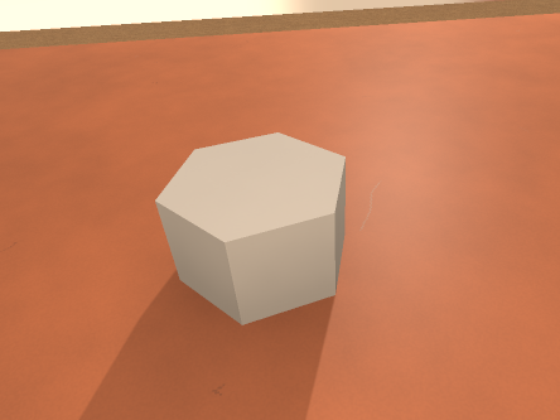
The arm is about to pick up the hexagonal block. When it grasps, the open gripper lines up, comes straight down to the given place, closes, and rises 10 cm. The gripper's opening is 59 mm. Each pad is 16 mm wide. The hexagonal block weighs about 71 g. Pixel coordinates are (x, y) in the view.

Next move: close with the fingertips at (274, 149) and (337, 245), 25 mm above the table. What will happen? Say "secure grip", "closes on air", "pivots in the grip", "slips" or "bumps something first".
secure grip
